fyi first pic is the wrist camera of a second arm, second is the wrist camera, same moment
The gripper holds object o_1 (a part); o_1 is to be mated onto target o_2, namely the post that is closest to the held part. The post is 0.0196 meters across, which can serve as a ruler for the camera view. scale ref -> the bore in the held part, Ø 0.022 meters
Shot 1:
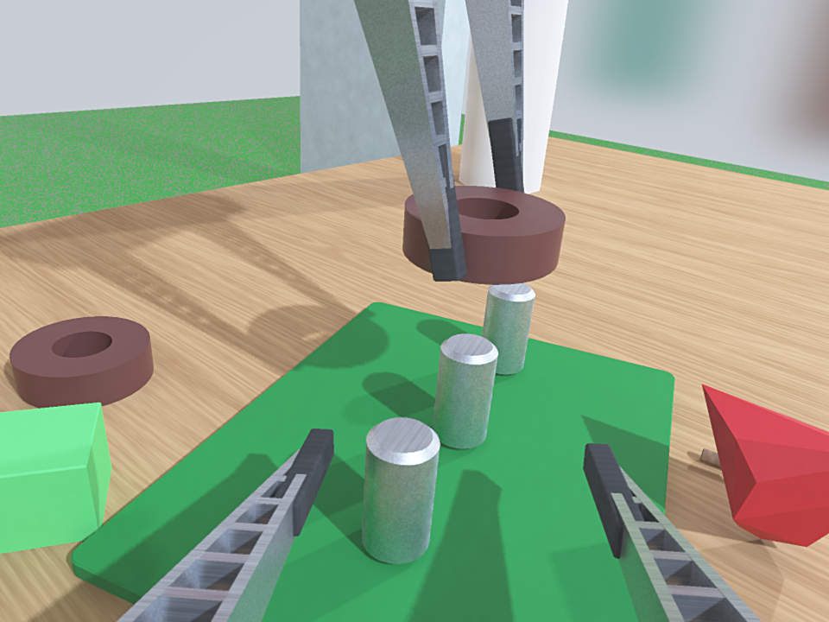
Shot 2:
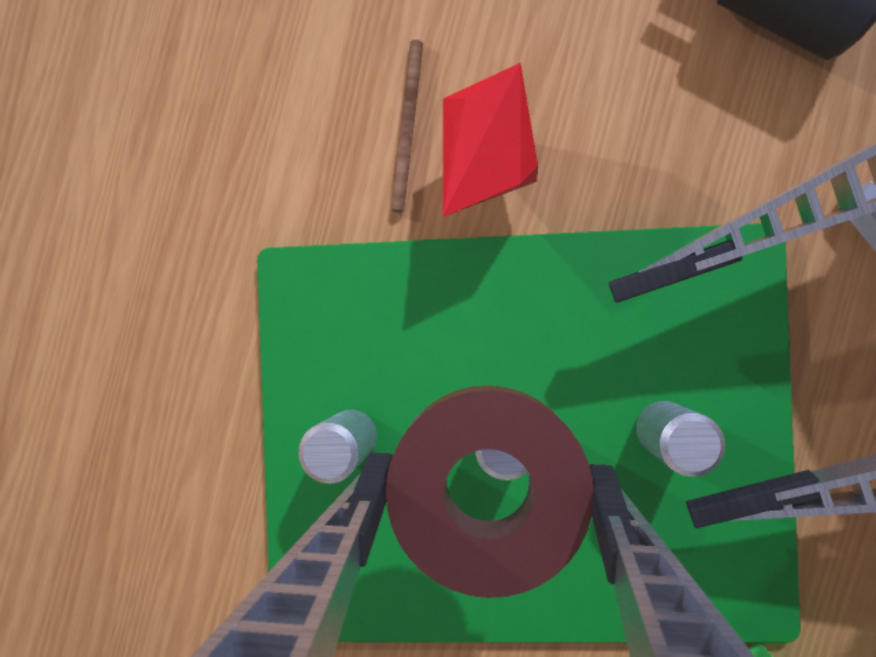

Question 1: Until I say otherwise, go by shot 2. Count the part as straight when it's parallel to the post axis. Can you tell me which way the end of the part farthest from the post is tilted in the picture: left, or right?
Right

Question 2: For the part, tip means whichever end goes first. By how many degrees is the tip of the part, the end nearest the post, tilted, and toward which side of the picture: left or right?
1.7° to the left

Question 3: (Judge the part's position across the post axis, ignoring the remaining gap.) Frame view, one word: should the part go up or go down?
up

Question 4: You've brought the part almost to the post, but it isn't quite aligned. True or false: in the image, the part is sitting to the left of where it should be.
True

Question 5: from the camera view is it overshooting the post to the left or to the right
to the left
